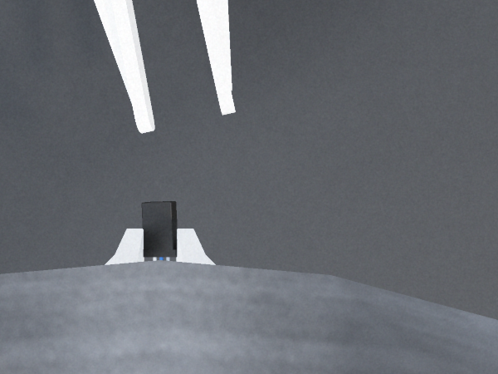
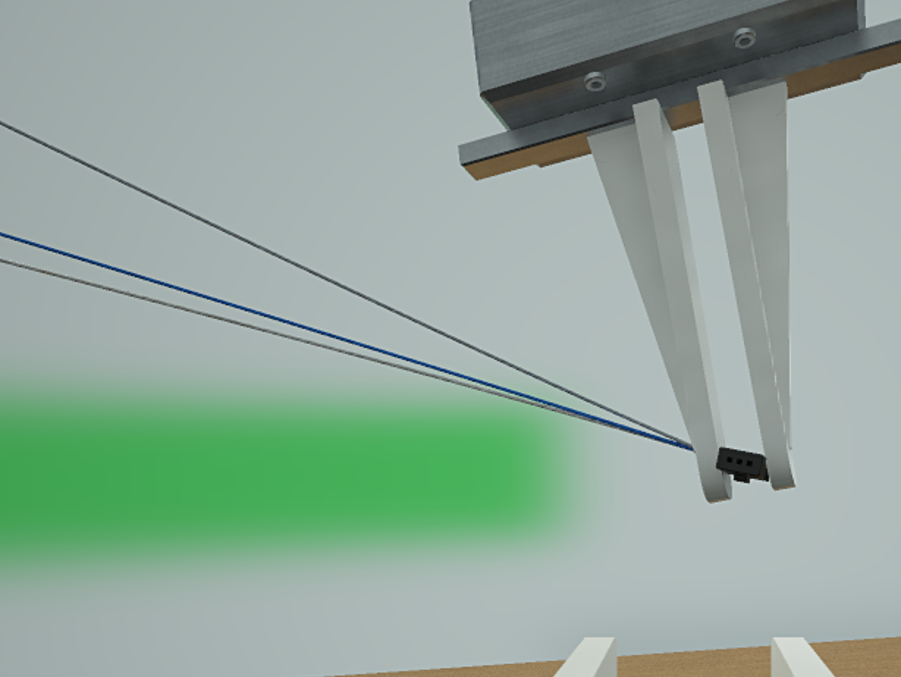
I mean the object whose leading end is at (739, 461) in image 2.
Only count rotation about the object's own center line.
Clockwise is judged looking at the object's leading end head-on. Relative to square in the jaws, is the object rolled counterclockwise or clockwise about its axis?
clockwise
